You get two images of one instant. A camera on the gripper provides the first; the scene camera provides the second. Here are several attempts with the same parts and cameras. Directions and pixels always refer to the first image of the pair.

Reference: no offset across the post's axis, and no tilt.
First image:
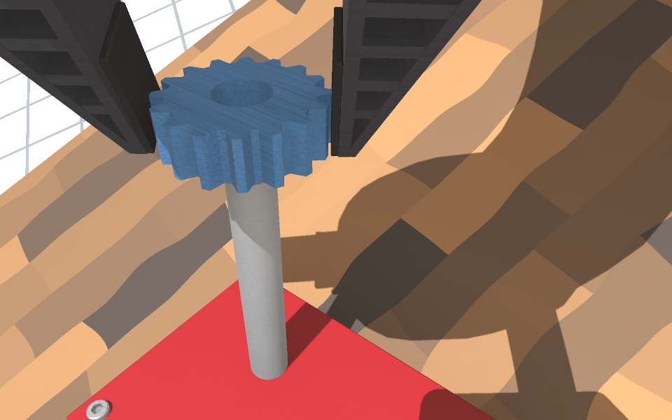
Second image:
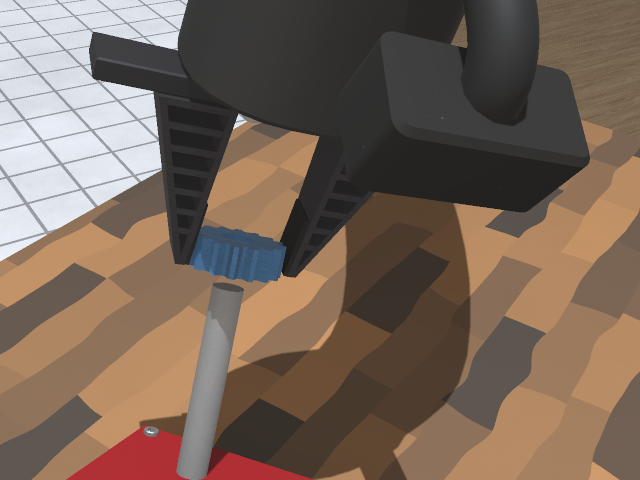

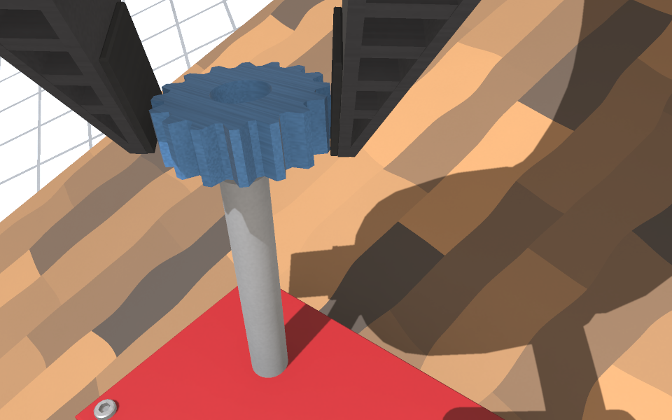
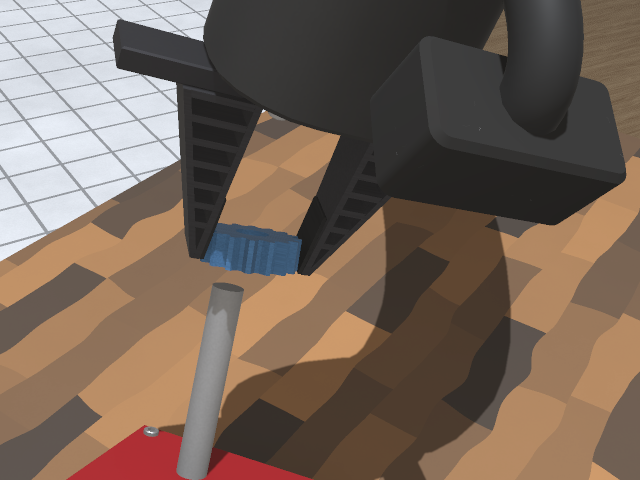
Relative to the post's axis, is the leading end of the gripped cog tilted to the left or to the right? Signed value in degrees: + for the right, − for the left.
+2

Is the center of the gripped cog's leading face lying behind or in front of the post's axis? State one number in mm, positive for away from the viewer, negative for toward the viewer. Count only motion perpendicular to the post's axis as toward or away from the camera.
-5.6

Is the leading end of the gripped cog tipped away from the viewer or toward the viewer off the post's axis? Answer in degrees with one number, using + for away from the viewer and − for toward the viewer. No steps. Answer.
-3
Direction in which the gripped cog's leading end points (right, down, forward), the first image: [0.05, 0.82, 0.57]

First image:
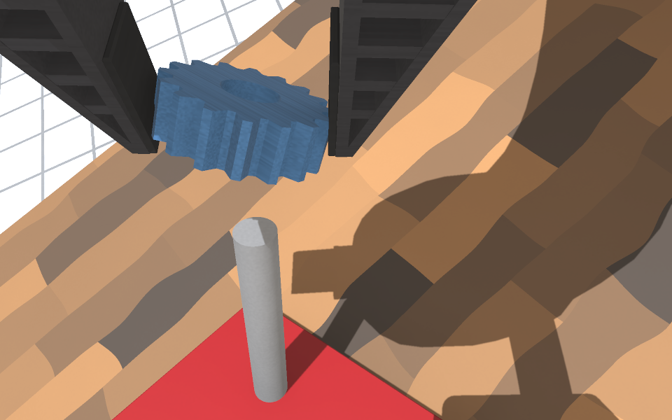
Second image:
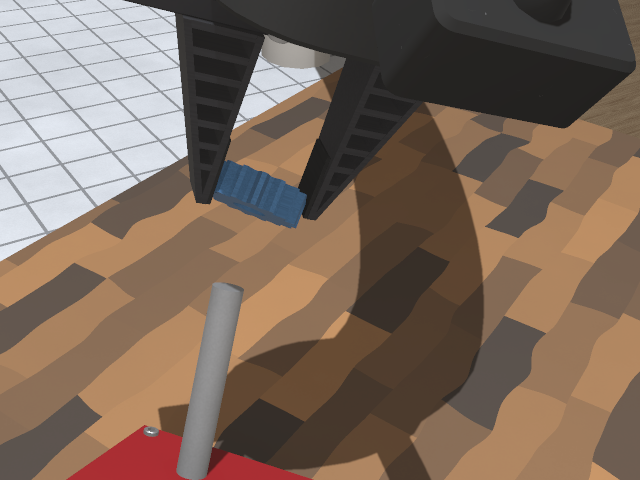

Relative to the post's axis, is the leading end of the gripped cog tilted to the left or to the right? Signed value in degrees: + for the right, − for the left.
-17

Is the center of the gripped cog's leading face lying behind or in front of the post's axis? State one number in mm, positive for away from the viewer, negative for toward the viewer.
-5.1

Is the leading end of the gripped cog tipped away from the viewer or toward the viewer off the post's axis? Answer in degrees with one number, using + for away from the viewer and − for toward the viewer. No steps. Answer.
-8
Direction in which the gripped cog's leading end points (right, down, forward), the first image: [-0.28, 0.85, 0.45]

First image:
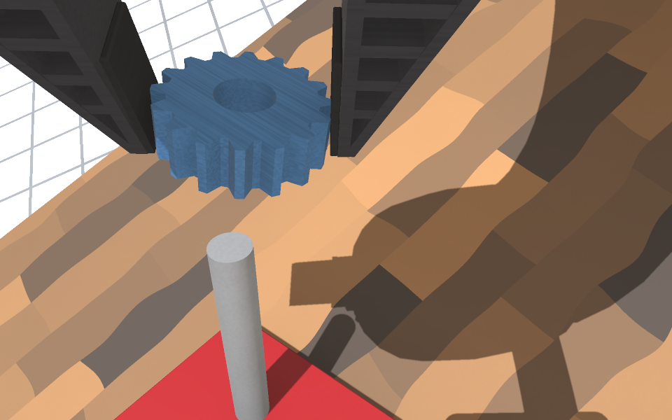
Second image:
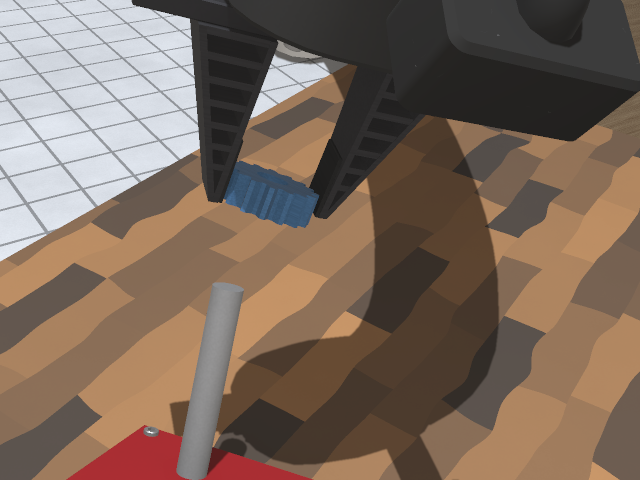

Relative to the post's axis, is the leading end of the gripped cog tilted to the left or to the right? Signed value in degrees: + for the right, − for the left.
-5

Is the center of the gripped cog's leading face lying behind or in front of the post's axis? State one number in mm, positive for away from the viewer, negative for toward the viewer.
-1.9

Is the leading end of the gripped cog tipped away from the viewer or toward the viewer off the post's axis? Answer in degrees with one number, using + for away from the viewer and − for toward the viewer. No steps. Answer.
+8
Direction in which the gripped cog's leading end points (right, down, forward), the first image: [-0.15, 0.71, 0.69]
